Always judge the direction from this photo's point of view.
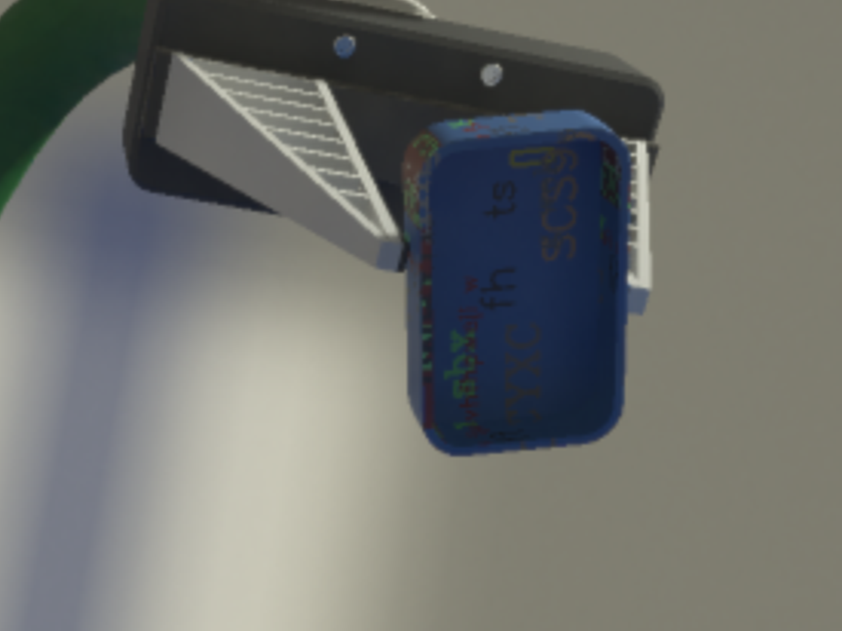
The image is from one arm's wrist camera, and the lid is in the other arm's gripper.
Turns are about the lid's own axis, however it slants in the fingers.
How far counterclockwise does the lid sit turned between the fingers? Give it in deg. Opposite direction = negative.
15.7
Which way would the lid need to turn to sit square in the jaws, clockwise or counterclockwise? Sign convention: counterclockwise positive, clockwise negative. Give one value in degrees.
-15.7
